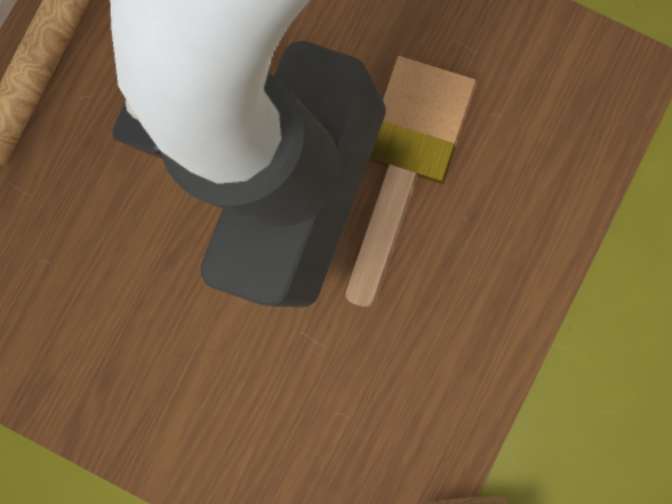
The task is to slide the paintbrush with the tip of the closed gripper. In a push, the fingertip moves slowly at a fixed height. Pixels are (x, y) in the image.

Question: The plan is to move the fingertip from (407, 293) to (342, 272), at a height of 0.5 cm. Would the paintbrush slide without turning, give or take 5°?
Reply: No.
